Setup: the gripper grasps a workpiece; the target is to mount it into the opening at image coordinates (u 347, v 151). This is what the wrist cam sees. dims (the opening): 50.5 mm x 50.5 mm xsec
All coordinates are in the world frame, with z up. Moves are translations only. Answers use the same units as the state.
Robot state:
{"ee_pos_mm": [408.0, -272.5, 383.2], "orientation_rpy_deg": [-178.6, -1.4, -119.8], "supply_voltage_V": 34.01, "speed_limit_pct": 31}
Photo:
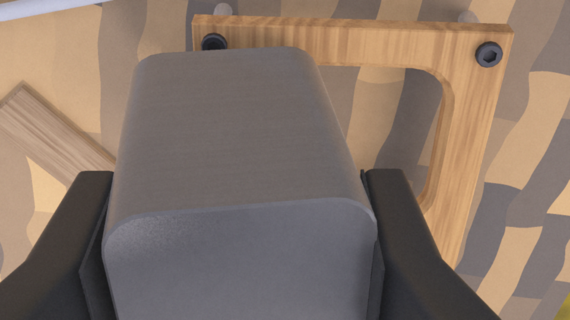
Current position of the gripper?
[408.0, -272.5, 383.2]
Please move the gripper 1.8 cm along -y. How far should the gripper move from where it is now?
[0.0, -18.0, 0.0]
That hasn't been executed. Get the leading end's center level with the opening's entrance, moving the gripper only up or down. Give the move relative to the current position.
[0.0, 0.0, -9.0]
